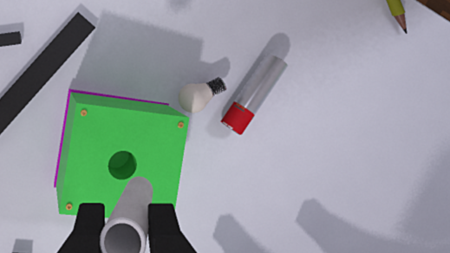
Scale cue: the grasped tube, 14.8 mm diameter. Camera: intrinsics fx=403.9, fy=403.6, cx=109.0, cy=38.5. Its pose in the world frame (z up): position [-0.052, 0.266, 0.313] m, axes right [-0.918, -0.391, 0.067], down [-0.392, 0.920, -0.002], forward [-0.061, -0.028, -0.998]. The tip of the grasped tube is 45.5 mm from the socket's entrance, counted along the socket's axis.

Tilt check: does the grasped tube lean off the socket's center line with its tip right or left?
Right
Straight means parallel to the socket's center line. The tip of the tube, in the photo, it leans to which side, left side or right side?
right
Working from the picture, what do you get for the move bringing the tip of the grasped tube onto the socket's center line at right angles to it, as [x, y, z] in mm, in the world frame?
[-0.6, 0.8, 0.0]
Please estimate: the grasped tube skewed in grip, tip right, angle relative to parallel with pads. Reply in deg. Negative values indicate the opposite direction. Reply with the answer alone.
5
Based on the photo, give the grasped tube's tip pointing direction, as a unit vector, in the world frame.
[-0.25, 0.10, -0.96]
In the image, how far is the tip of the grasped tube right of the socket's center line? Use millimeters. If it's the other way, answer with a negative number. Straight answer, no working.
-0.2
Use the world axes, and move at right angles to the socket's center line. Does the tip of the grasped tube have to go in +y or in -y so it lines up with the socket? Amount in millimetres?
+y, 0.8 mm
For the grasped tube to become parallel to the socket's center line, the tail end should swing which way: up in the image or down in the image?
Down
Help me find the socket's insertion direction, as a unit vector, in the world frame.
[0.10, 0.03, -0.99]
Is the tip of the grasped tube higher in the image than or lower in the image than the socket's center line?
Higher
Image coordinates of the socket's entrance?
[122, 165]
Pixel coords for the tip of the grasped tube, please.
[139, 190]
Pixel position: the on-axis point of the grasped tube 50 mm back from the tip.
[132, 212]
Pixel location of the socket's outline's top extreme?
[122, 150]
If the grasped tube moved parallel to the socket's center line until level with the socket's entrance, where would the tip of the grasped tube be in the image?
[122, 163]
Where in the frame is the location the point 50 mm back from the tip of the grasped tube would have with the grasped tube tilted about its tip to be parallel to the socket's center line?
[168, 236]
